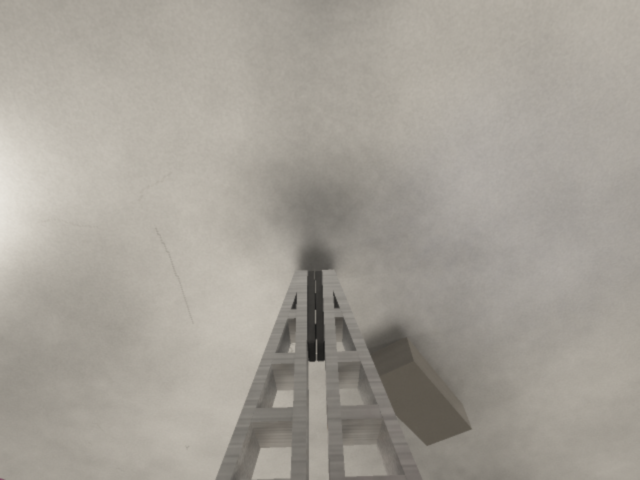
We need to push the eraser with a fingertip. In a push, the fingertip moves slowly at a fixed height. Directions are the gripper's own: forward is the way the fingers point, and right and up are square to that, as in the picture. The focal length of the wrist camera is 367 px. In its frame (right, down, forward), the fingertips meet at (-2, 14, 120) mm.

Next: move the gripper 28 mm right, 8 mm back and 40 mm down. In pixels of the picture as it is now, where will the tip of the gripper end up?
(388, 363)

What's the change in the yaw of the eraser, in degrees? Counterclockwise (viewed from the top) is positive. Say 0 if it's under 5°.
0

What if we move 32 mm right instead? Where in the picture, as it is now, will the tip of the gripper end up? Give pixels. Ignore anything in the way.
(413, 278)
